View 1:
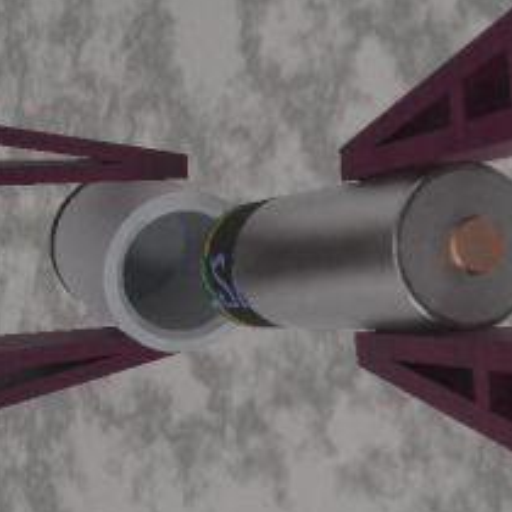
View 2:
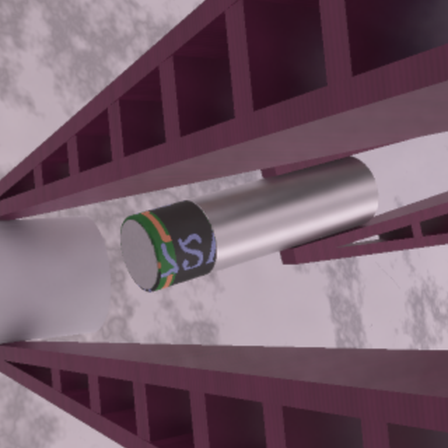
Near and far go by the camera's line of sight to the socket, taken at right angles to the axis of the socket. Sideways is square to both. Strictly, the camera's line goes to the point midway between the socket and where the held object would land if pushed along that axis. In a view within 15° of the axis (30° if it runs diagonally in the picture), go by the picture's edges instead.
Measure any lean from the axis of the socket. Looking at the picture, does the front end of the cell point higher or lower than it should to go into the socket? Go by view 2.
lower
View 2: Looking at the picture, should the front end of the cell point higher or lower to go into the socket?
higher
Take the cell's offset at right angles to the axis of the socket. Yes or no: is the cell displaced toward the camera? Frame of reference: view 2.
No
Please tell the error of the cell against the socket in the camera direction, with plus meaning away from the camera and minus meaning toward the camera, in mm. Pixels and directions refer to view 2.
+4 mm
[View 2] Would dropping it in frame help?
Yes
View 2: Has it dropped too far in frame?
No
